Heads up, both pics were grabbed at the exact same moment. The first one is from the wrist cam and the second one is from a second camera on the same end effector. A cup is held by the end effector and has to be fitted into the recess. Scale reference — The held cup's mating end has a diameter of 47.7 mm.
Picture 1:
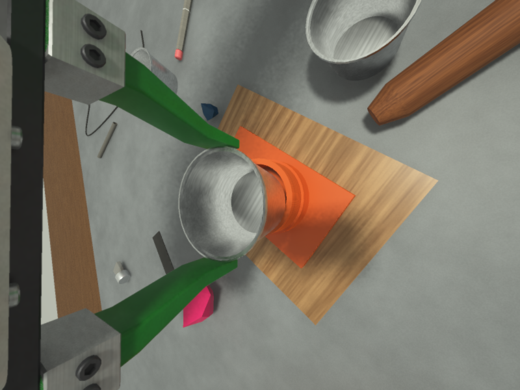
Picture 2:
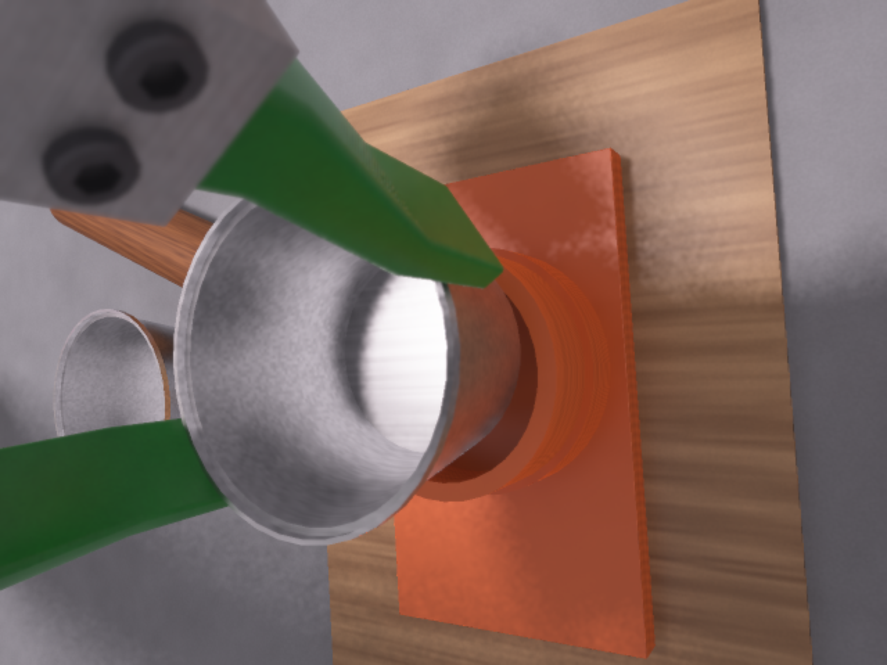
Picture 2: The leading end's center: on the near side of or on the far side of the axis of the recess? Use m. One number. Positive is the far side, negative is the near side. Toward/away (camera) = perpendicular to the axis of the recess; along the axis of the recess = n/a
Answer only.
-0.0009
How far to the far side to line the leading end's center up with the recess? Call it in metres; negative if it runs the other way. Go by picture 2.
0.0009
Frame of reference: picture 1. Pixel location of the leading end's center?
[256, 202]
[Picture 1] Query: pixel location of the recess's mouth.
[255, 197]
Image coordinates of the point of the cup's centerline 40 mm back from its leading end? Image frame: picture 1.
[218, 203]
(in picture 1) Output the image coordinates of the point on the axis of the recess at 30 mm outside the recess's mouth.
[231, 197]
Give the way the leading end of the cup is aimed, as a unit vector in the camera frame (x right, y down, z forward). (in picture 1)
[0.52, 0.01, 0.85]
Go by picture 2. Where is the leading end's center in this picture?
[425, 352]
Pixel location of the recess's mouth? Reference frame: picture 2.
[436, 373]
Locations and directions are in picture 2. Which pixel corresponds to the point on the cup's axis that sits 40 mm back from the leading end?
[302, 356]
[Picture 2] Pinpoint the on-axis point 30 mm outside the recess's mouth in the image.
[357, 380]
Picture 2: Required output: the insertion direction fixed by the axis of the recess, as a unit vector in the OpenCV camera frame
[0.52, 0.01, 0.85]
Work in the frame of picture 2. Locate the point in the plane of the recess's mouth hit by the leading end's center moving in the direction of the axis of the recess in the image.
[438, 351]
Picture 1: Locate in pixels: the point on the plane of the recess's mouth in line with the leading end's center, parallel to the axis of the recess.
[260, 201]
